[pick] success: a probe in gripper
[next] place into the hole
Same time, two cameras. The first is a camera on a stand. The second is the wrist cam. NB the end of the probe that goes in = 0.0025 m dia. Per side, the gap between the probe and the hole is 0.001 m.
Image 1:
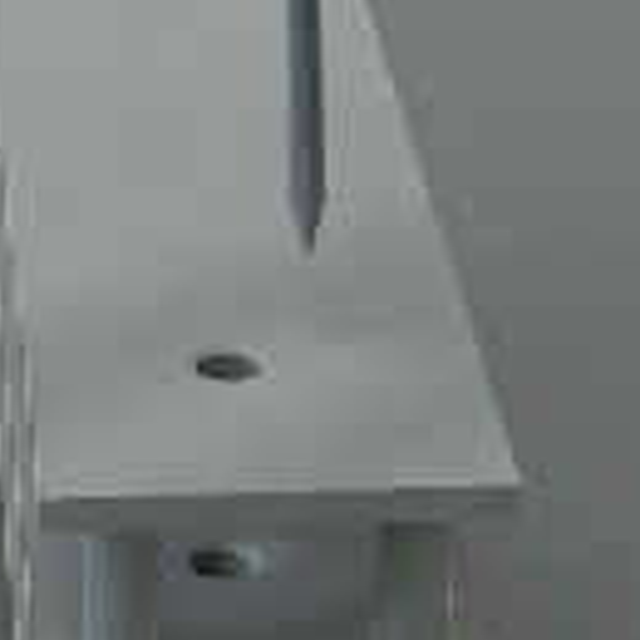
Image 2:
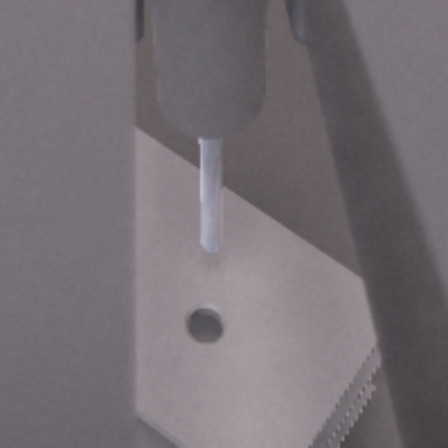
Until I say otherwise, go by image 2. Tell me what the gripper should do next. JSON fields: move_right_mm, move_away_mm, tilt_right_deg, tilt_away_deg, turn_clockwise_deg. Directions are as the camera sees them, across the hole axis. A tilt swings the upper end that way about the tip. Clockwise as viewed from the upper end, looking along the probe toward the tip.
{"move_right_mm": -0.1, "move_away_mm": -6.2, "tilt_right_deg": 2, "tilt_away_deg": 2, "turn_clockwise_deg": 0}
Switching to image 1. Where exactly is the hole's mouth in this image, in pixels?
(228, 362)
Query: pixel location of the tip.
(307, 254)
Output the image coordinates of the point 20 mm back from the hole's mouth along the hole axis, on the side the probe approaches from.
(236, 83)
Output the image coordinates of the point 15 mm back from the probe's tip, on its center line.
(305, 41)
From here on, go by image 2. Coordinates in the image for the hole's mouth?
(205, 323)
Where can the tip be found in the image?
(211, 254)
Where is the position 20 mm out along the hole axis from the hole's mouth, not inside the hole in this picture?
(211, 253)
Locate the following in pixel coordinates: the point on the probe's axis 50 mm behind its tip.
(210, 47)
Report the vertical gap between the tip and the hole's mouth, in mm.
6.3 mm
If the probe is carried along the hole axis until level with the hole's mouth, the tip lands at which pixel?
(210, 276)
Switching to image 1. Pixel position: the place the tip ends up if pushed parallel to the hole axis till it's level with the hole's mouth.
(304, 339)
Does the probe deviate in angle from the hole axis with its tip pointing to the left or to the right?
right
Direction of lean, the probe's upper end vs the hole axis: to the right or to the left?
left
